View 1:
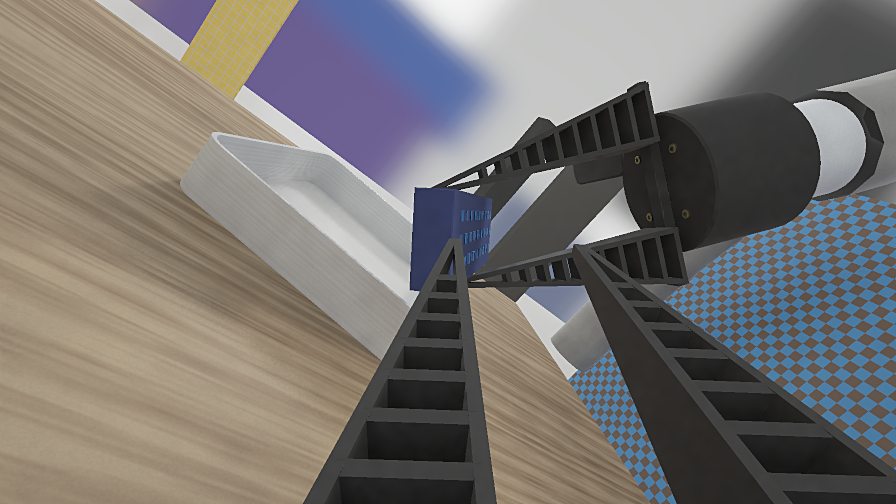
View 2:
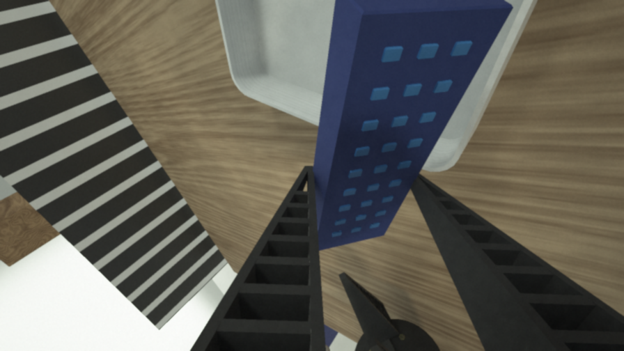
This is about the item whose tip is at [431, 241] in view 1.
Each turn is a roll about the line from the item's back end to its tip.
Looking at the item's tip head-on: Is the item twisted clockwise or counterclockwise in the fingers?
Clockwise
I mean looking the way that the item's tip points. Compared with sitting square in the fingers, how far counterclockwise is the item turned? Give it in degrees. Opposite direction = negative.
17
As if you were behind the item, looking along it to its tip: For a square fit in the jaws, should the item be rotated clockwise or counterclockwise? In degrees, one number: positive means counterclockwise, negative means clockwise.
-17
